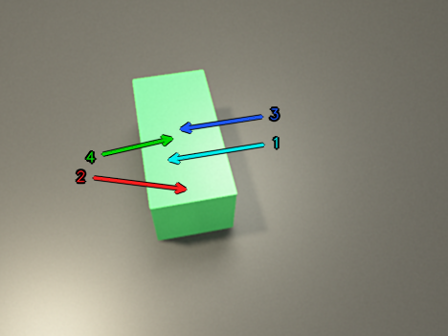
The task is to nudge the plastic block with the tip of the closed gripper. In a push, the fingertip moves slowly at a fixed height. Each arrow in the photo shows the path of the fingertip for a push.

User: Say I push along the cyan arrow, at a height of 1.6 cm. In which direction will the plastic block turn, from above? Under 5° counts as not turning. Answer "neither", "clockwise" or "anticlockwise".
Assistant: neither
